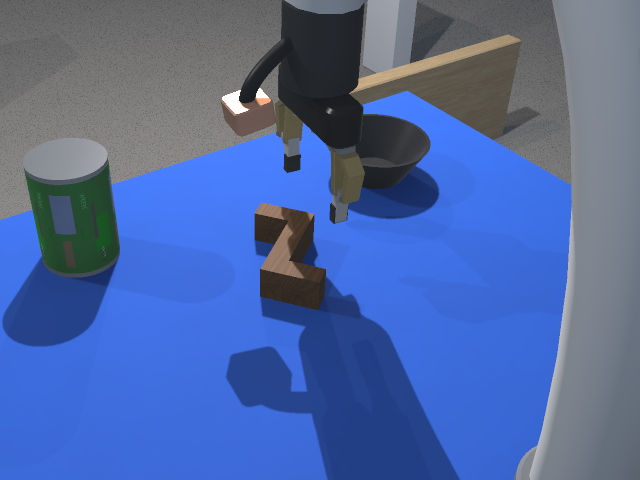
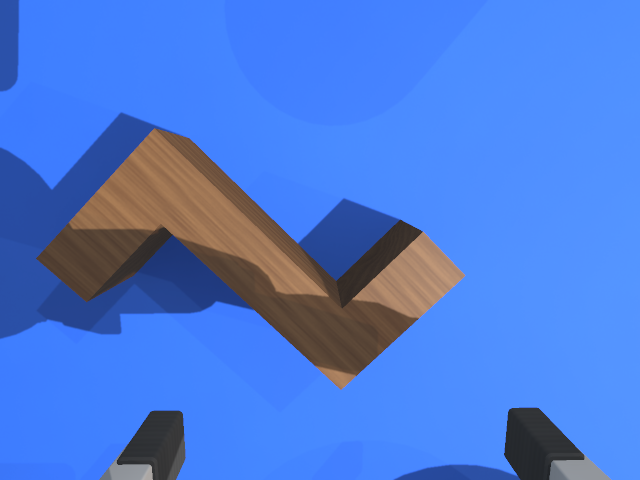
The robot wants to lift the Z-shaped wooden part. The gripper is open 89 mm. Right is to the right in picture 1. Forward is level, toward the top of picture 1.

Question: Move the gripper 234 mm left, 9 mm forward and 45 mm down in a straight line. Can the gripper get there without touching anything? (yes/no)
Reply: no
